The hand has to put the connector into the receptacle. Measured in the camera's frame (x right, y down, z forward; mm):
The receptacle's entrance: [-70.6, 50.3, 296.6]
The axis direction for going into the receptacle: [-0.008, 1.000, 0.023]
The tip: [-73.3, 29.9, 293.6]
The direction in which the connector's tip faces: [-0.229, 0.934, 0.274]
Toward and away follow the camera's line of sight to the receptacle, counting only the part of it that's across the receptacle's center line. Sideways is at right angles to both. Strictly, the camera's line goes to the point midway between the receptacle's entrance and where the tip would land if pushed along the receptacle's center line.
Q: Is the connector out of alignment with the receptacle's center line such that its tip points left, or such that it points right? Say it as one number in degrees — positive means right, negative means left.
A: -9
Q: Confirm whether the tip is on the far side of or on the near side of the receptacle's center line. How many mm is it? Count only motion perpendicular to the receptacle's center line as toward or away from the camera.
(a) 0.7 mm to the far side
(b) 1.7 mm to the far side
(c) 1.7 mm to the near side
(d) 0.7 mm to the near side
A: c
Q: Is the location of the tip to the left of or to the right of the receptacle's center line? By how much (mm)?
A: 3.3 mm left
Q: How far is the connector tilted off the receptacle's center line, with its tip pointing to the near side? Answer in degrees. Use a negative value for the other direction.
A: -18
